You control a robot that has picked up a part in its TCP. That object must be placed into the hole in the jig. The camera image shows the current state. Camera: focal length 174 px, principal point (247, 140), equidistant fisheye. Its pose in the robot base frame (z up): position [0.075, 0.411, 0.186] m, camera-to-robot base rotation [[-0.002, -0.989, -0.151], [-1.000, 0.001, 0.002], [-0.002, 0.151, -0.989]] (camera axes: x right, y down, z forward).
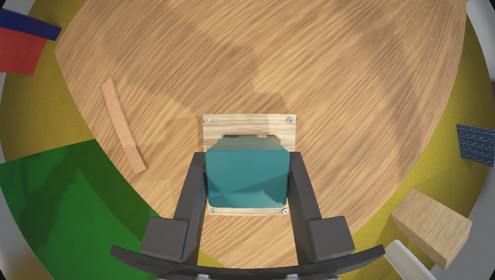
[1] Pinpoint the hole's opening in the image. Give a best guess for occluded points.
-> (249, 157)
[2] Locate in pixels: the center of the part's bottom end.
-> (247, 158)
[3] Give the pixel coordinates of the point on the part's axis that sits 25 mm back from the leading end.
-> (247, 167)
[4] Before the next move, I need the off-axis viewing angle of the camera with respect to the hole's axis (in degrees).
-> 15
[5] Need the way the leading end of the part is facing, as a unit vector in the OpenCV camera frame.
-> [0.01, -0.15, 0.99]
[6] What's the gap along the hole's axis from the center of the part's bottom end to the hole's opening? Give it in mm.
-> Can't tell exactly from nearly end-on: roughly 1 to 19 mm. A side view would help.
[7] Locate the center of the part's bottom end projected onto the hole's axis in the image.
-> (249, 160)
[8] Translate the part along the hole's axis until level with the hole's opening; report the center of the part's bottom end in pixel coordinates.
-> (247, 156)
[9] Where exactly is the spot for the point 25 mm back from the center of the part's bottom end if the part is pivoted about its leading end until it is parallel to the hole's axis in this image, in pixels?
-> (247, 167)
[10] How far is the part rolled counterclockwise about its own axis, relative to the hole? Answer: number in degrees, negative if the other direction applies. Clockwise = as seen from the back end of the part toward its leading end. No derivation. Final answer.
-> 0
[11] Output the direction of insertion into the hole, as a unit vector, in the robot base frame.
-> [0.00, 0.00, -1.00]
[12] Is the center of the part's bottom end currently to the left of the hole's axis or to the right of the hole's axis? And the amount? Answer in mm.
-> 1 mm left
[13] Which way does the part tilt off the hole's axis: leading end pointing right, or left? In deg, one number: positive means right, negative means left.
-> 0
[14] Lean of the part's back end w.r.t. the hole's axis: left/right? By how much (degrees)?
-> 0°
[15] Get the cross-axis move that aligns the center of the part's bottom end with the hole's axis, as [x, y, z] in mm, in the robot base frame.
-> [-1.3, -1.3, 0.0]
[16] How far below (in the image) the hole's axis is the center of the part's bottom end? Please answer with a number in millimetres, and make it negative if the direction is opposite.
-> -1
